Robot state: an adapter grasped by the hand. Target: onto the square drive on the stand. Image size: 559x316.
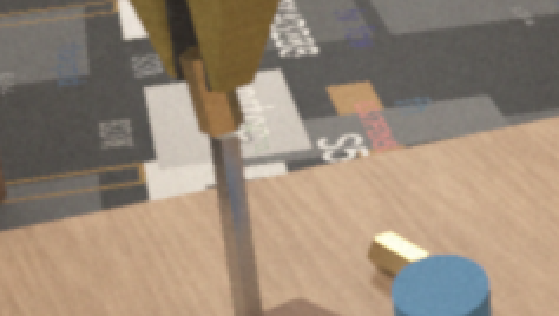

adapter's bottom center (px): (222,127)
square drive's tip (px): (223,134)
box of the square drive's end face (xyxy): [207, 128, 239, 140]
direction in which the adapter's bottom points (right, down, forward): [0.16, 0.85, 0.51]
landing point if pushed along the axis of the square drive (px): (223,134)
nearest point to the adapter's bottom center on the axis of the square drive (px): (222,127)
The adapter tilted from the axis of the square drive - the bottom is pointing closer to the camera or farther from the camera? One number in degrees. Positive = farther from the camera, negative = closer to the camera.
4
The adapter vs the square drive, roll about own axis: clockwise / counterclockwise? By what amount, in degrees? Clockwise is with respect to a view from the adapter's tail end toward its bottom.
0°
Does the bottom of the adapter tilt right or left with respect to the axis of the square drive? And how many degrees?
7° right
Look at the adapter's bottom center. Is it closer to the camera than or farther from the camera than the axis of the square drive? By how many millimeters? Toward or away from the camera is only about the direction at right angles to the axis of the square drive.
0.1 mm closer
